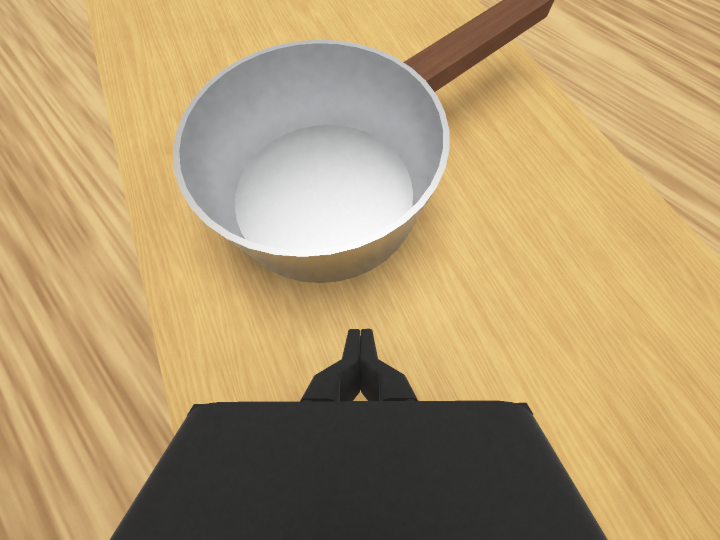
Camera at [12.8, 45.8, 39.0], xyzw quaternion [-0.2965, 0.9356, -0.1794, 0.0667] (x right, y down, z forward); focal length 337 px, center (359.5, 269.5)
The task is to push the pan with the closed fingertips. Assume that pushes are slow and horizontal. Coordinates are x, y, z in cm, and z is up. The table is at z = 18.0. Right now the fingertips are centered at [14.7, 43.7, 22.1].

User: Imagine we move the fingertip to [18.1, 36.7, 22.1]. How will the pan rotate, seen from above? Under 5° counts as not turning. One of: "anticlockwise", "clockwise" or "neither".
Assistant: anticlockwise

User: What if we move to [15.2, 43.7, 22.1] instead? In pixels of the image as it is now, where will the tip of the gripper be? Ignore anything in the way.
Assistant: [352, 340]

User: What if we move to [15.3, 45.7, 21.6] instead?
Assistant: [328, 373]

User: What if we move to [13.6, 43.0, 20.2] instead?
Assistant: [385, 352]

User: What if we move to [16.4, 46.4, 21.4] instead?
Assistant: [300, 372]
